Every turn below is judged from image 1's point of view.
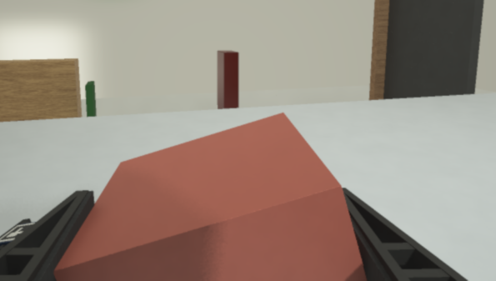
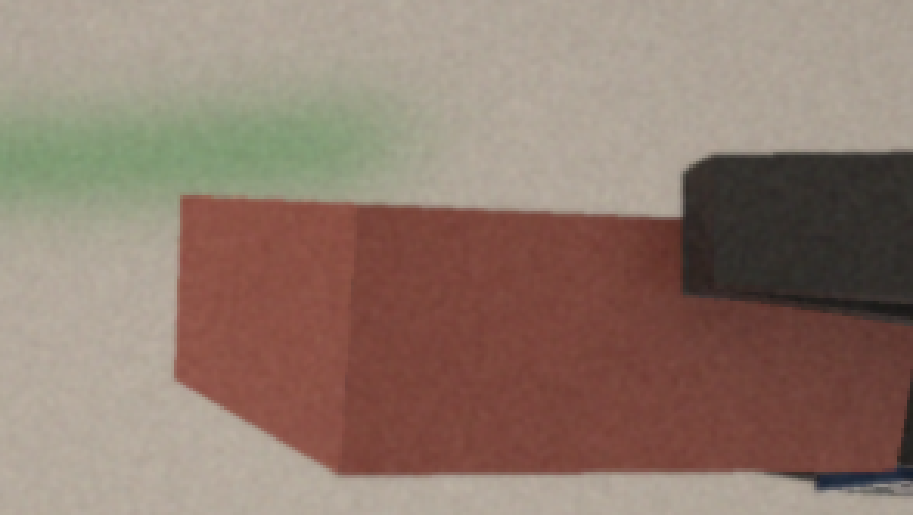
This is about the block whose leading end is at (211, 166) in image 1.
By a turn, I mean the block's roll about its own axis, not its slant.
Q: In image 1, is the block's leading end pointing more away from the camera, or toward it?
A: Away
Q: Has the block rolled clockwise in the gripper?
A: No
